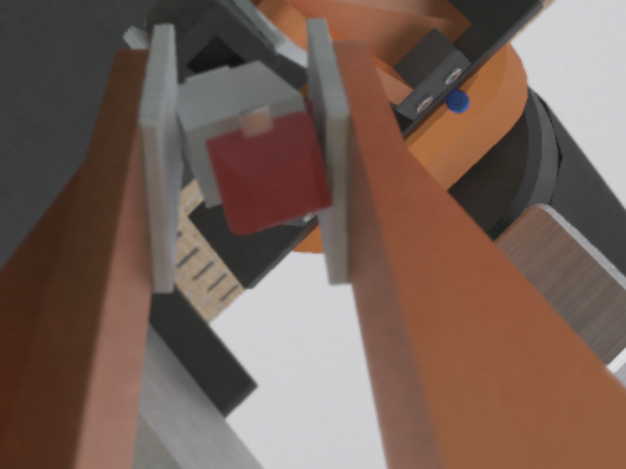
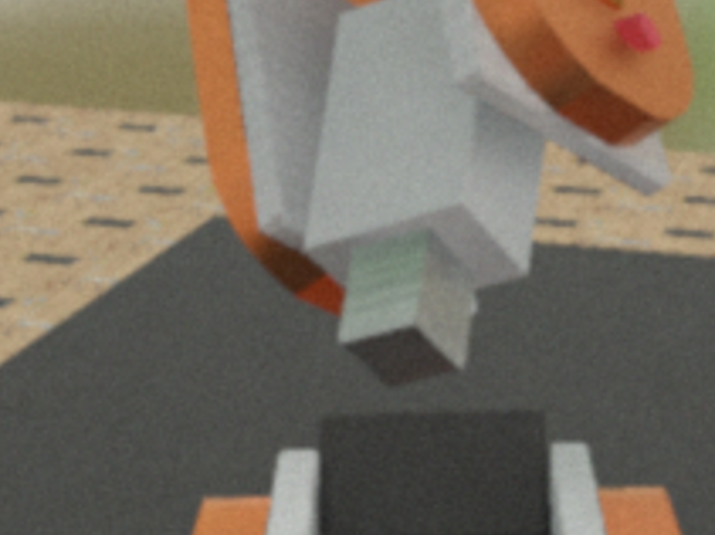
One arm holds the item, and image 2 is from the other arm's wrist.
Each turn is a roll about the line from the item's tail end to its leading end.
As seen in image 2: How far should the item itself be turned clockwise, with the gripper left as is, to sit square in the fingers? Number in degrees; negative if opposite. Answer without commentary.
-12.7

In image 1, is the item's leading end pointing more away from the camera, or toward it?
Away
